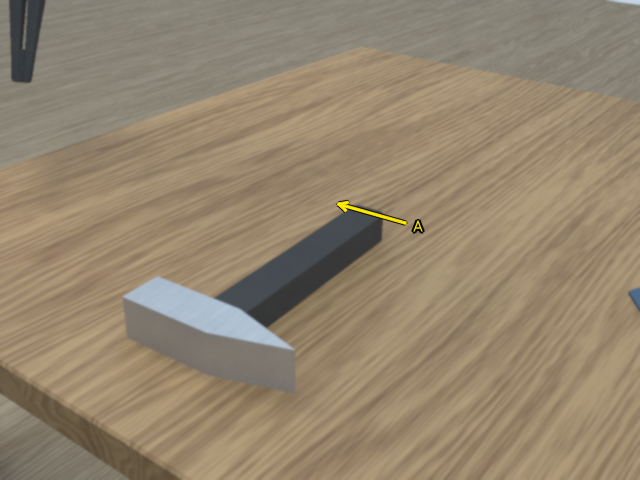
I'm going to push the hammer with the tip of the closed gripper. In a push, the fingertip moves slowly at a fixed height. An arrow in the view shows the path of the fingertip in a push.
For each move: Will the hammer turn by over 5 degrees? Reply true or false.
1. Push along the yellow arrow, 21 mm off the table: true
